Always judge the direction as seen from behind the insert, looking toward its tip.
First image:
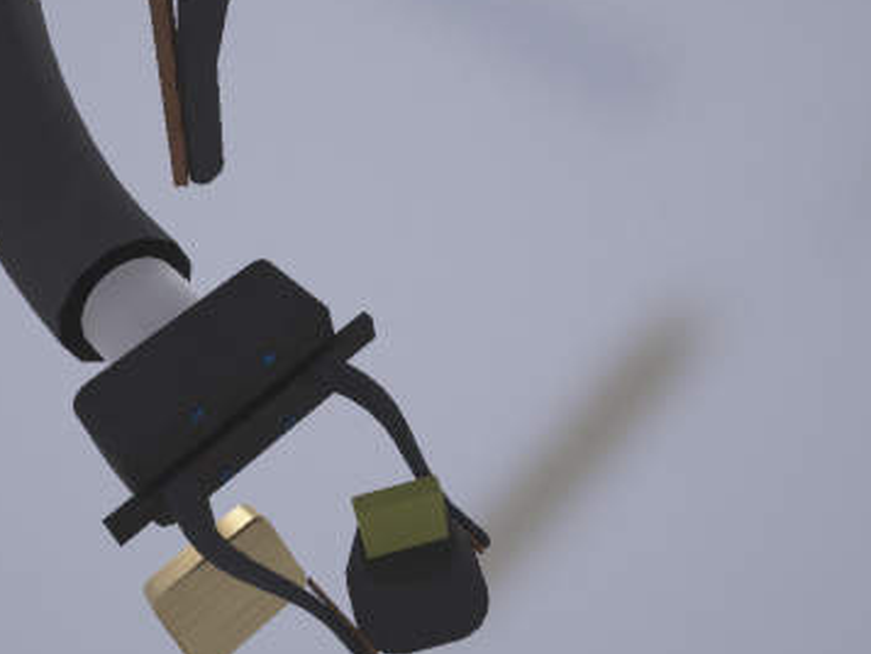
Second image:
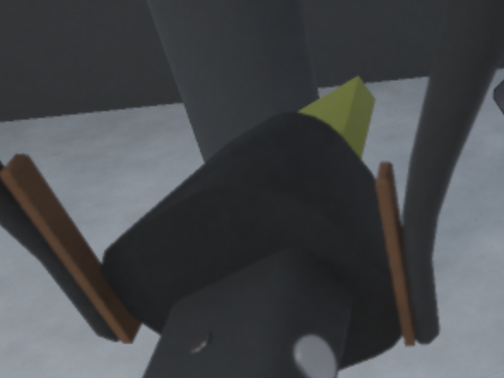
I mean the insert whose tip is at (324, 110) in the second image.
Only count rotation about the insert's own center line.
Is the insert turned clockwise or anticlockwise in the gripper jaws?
Anticlockwise
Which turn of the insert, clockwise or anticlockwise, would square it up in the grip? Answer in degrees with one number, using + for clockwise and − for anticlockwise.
+29
